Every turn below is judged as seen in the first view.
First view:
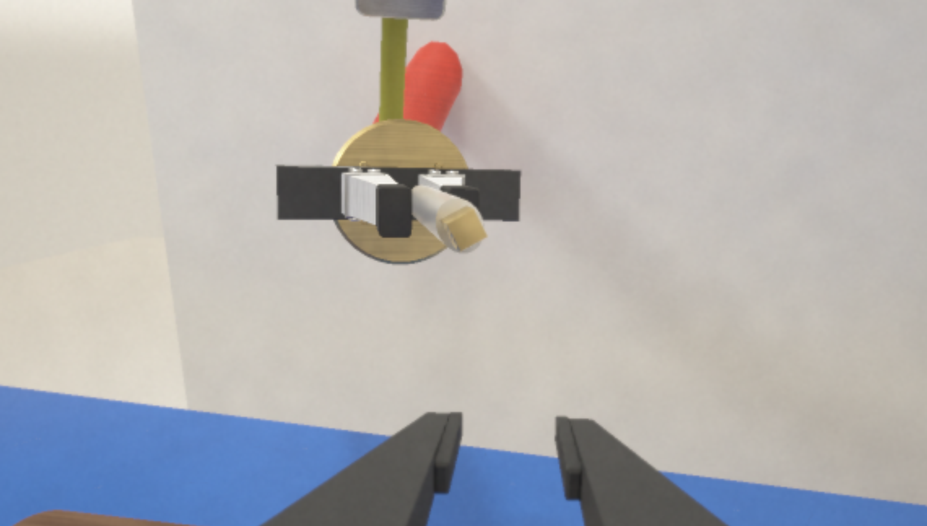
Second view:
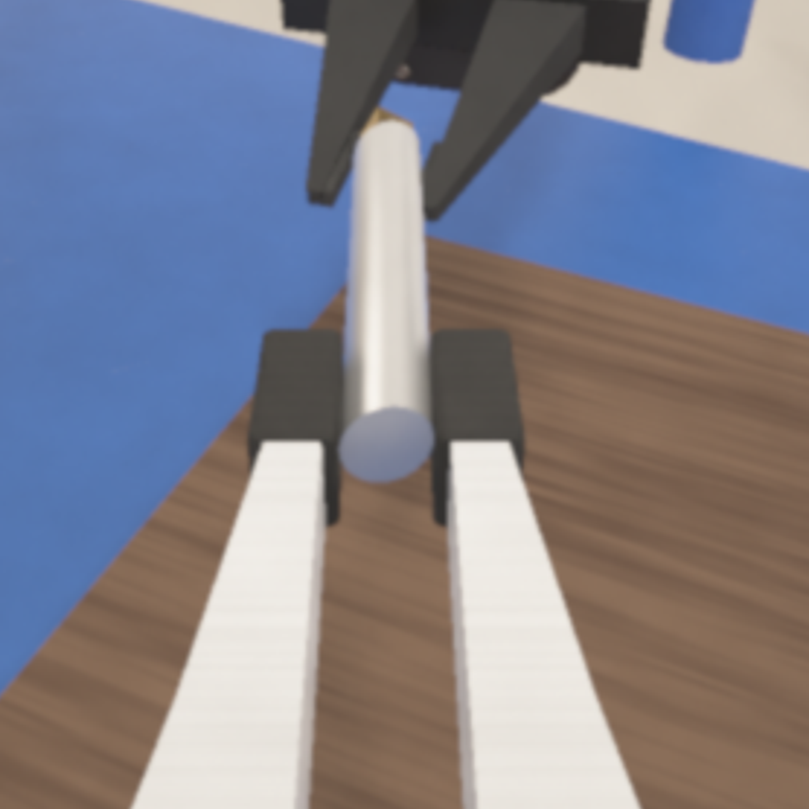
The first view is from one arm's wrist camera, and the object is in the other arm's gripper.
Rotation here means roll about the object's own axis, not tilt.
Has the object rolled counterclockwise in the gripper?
Yes
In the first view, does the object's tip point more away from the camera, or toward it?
Toward
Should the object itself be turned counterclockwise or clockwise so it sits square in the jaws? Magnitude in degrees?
Clockwise, 28°
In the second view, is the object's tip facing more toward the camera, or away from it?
Away
